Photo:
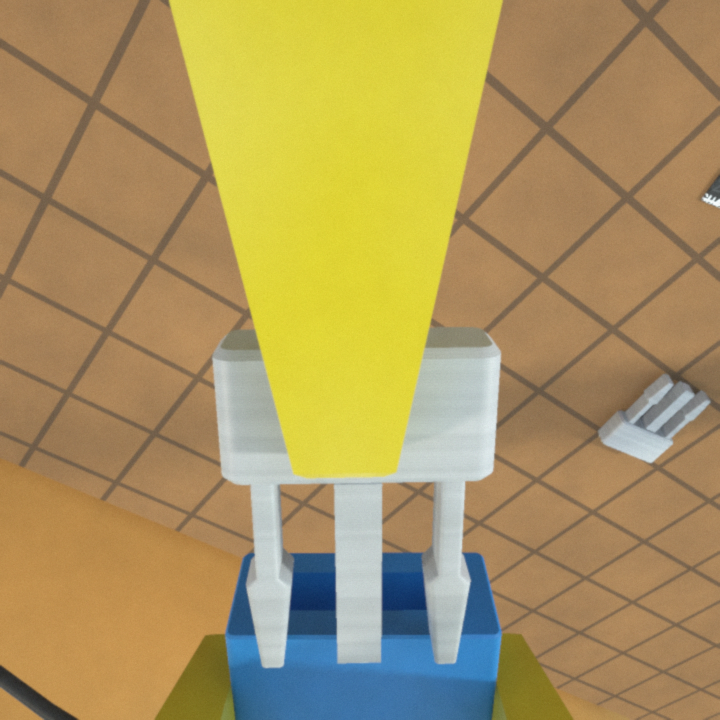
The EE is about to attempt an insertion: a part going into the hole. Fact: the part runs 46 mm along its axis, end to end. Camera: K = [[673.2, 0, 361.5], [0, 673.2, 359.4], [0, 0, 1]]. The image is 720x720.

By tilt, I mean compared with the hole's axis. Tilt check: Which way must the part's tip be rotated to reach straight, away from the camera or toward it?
The tip must be rotated 6° away from the camera.
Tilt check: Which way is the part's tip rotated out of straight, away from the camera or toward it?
The tip is rotated 6° toward the camera.
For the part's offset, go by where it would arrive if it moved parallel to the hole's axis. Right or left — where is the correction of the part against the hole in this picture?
Right
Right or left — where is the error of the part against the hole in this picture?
Left
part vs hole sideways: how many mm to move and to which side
0.7 mm, right
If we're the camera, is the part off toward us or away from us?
toward us
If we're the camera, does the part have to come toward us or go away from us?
away from us
